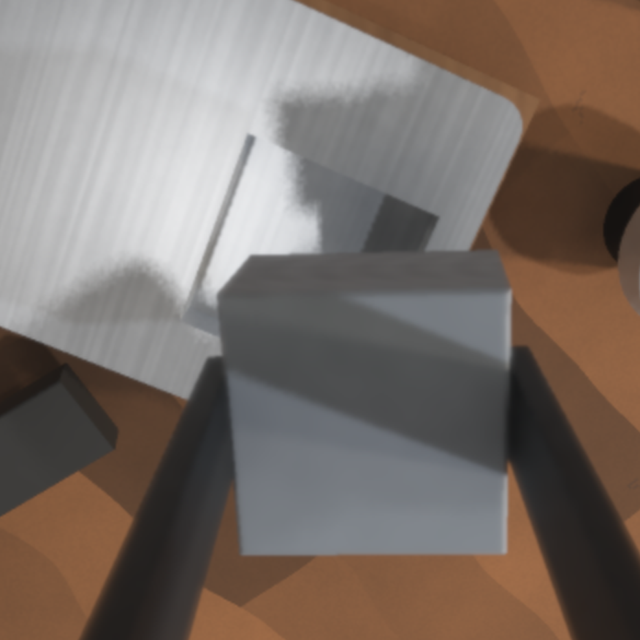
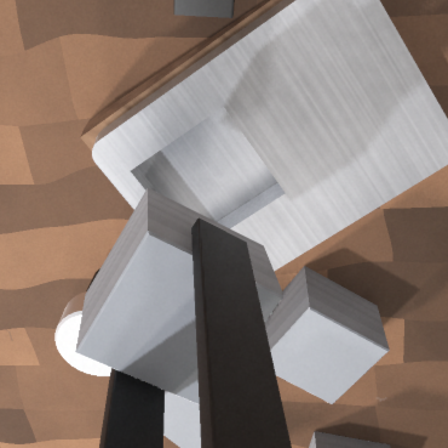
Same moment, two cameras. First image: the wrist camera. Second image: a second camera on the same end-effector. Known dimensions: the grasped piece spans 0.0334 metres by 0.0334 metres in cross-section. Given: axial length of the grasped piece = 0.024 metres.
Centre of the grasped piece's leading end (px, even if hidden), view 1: (377, 369)
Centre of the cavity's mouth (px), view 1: (306, 270)
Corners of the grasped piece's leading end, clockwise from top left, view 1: (255, 257), (493, 253), (490, 474), (271, 476)
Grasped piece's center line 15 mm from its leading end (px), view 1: (371, 405)
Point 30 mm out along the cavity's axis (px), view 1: (291, 314)
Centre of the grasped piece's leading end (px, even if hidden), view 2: (173, 269)
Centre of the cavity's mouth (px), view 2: (208, 182)
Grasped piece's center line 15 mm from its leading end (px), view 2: (176, 302)
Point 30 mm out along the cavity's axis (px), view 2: (216, 226)
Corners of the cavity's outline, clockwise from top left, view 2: (130, 171), (223, 106), (285, 193), (195, 251)
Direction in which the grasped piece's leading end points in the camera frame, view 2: [-0.05, -0.32, 0.94]
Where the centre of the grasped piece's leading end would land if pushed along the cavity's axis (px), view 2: (171, 205)
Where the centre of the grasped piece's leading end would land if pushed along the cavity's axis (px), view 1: (379, 302)
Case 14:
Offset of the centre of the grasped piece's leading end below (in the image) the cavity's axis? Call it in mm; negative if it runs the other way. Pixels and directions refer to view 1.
5.8
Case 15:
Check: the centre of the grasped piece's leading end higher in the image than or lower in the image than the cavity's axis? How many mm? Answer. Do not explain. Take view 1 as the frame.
5.8 mm lower
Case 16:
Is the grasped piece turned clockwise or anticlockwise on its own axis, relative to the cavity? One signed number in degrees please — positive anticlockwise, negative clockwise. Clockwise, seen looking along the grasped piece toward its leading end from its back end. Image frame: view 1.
25
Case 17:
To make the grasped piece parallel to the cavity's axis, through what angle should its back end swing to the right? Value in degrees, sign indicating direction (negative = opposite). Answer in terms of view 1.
2
